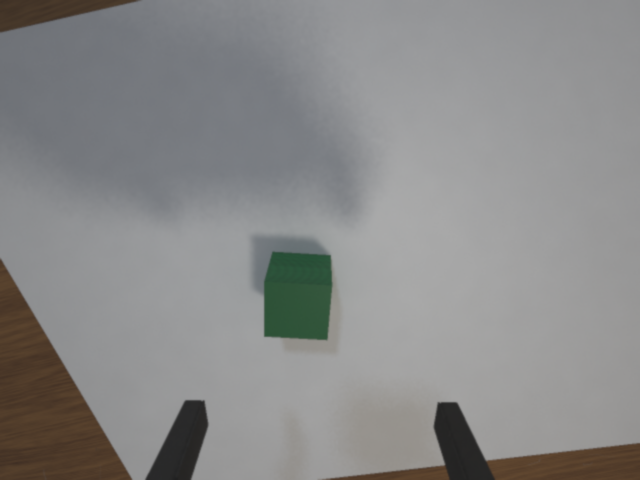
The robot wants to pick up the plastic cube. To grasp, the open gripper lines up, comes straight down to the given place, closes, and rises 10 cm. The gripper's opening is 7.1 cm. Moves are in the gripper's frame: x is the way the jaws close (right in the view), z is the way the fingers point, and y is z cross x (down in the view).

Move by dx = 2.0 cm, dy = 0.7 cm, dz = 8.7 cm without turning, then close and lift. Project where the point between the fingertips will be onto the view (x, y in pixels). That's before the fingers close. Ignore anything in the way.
(359, 285)

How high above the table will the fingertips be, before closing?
0.7 cm

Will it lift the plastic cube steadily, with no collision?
No

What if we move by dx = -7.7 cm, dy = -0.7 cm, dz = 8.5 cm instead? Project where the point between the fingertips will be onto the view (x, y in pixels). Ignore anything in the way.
(171, 264)

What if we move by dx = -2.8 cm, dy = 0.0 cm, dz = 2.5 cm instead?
(244, 356)

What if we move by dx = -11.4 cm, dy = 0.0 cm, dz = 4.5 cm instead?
(49, 322)

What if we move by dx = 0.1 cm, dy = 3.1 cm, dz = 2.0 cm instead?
(322, 428)

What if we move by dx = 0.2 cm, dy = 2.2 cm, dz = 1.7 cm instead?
(327, 417)

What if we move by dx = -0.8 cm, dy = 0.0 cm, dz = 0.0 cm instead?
(296, 414)

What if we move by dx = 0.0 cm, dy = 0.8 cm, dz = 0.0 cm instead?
(320, 430)

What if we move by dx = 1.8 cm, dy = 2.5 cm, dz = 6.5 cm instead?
(356, 341)
